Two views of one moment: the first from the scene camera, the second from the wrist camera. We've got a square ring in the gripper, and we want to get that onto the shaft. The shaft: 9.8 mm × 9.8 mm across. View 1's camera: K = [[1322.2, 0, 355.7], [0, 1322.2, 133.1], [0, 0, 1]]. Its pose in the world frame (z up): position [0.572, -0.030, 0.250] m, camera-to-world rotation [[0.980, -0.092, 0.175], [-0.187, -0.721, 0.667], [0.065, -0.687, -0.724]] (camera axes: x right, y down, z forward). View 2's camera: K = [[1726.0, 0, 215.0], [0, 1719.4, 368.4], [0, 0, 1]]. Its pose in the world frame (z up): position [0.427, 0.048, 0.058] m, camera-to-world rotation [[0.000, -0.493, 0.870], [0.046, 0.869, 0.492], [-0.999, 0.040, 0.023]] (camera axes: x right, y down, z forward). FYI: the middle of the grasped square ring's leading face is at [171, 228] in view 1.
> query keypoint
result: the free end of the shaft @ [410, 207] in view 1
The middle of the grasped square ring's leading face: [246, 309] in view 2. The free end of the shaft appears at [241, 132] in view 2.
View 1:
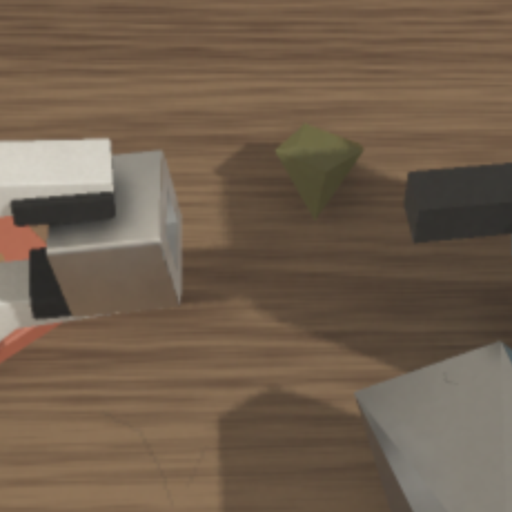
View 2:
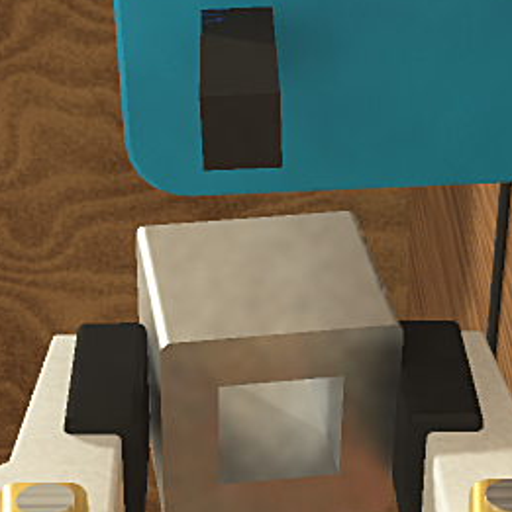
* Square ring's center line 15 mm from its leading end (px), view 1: [91, 236]
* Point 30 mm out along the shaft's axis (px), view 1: [254, 222]
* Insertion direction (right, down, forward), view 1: [0.98, -0.08, 0.17]
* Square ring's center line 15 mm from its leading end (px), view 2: [271, 398]
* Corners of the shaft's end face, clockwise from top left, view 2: [199, 96], [280, 93], [282, 167], [203, 170]
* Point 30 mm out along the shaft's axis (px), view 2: [245, 240]
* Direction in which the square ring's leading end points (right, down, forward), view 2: [-0.14, -0.58, 0.80]
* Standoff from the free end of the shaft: 4.5 cm
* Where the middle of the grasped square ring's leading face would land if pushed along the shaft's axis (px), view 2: [240, 133]
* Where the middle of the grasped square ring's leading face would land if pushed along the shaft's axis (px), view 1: [410, 206]

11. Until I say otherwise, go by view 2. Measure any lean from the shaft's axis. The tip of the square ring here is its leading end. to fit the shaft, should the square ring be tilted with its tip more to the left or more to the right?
right

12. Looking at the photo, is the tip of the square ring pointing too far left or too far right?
It's pointing too far left.

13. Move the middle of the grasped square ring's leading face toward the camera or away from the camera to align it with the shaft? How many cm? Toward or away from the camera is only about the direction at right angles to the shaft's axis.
0.0 cm

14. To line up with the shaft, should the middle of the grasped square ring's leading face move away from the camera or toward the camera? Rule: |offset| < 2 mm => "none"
none

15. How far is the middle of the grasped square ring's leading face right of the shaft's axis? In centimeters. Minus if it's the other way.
0.0

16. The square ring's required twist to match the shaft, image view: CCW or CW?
CCW

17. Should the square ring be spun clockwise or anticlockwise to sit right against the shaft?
anticlockwise
